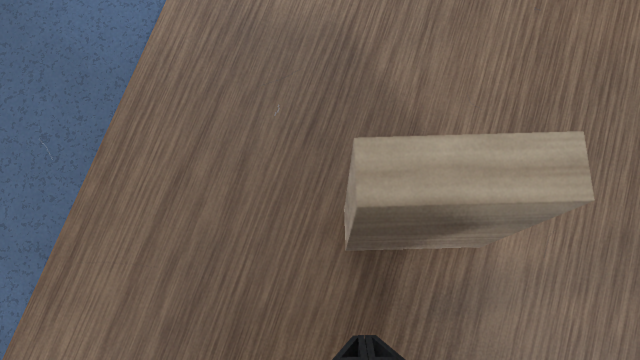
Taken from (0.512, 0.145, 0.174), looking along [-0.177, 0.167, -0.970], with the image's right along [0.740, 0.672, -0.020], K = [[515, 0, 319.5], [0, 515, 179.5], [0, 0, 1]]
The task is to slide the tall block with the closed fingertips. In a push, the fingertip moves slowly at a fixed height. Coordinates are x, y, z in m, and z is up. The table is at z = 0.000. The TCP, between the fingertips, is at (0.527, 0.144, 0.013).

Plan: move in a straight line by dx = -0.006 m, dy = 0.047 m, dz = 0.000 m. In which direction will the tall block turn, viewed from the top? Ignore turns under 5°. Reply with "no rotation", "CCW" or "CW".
CCW
